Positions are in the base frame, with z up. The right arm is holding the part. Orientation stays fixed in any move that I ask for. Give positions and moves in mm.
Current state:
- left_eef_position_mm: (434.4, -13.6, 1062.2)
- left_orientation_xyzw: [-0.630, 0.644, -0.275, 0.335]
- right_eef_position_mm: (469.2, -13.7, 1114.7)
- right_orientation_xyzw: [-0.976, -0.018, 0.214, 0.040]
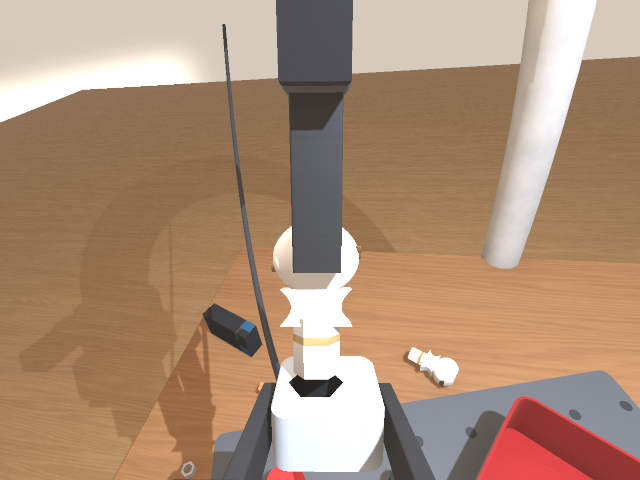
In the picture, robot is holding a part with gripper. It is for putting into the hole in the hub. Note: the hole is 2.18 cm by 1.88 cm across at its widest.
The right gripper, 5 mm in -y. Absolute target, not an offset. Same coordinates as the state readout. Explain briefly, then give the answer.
Now at (469.2, -13.7, 1114.7)
Move by (0.0, -5.0, 0.0)
x: 469.2 + 0.0 = 469.2
y: -13.7 - 5.0 = -18.7
z: 1114.7 + 0.0 = 1114.7
Answer: (469.2, -18.7, 1114.7)
